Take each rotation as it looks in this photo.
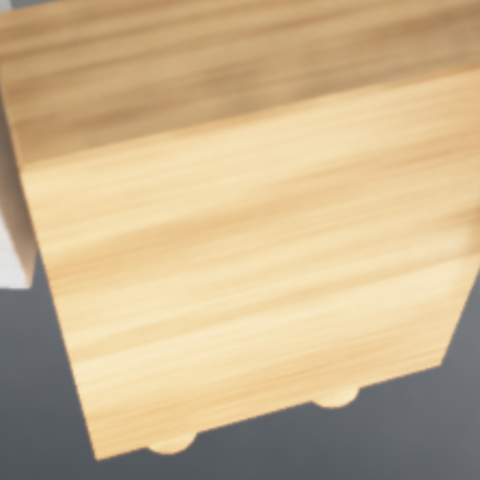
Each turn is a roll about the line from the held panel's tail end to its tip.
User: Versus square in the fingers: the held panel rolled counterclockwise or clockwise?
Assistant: counterclockwise
